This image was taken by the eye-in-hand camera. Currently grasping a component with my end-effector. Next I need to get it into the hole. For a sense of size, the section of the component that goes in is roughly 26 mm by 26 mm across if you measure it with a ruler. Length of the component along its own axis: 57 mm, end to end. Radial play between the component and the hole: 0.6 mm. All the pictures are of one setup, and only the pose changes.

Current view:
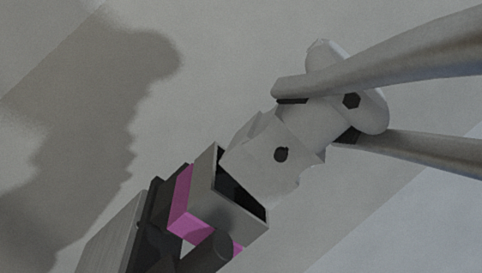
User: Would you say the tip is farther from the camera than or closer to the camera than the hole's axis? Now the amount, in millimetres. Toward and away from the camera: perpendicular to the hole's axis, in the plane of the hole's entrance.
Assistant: 6.6 mm closer
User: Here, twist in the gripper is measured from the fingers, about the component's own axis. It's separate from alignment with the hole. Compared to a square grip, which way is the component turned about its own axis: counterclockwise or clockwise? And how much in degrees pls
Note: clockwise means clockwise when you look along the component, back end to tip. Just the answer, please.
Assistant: 17° clockwise
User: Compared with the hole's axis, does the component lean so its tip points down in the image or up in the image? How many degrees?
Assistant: 1° down

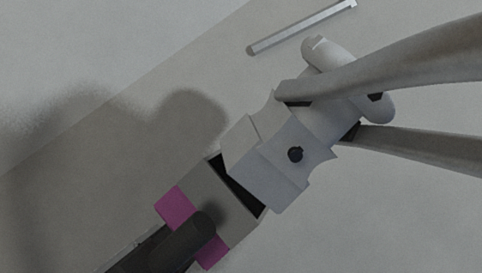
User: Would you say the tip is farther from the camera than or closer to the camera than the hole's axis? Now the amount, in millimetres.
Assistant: 6.2 mm closer
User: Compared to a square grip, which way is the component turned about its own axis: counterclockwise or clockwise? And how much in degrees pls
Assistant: 1° clockwise
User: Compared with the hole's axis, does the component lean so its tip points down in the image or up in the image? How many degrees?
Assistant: 3° down

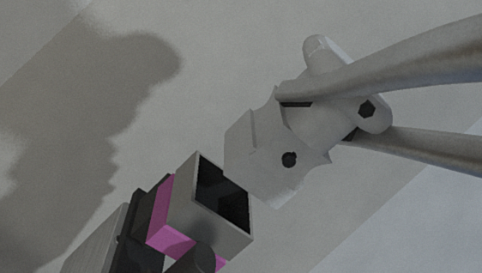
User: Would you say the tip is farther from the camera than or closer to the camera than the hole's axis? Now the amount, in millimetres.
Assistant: 0.0 mm
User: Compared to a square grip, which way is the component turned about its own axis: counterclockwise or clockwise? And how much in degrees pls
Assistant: 0°
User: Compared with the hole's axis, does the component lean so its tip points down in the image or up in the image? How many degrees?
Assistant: 0°

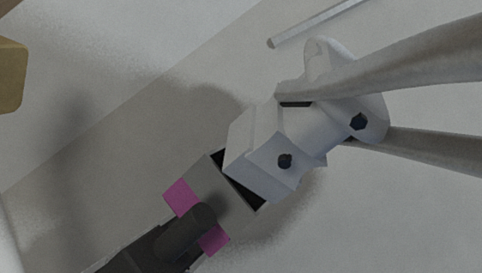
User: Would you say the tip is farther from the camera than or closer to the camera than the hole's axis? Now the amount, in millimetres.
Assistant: 1.4 mm closer
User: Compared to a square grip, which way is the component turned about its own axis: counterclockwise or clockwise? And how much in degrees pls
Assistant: 0°
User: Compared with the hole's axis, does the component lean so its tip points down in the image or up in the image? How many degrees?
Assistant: 3° up

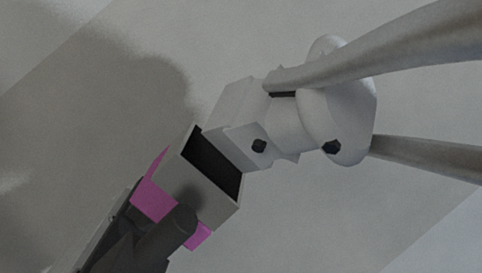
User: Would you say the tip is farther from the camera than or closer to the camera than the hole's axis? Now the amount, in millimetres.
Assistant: 13.1 mm farther
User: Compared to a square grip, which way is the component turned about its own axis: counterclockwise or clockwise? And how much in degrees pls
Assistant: 3° clockwise
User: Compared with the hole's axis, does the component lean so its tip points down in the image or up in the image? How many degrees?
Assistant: 20° up

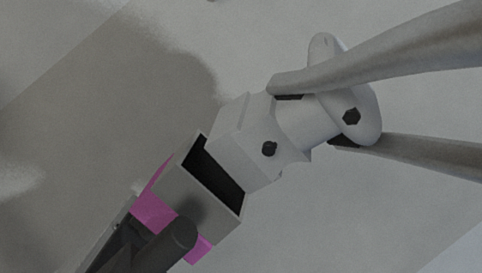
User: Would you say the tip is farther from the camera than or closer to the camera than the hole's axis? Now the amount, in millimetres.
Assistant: 10.4 mm farther
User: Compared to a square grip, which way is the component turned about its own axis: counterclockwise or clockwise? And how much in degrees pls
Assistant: 7° clockwise
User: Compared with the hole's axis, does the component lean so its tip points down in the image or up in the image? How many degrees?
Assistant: 12° up

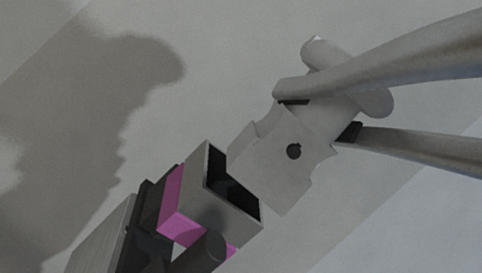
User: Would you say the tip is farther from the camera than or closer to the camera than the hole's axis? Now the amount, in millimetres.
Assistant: 8.6 mm closer
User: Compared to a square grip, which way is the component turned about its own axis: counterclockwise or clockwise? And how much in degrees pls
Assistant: 12° clockwise
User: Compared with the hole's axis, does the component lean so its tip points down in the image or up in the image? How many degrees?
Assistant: 6° down

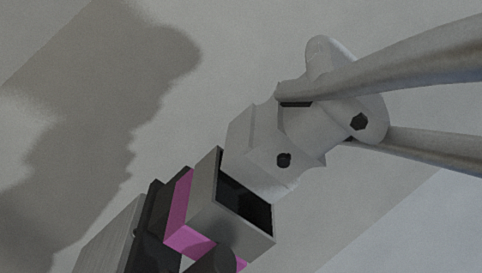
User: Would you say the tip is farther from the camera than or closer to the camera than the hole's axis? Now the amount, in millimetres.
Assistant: 10.7 mm farther
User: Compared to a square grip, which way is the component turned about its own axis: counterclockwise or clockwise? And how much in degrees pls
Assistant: 1° clockwise
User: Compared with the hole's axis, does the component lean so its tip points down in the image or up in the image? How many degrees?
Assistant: 2° up
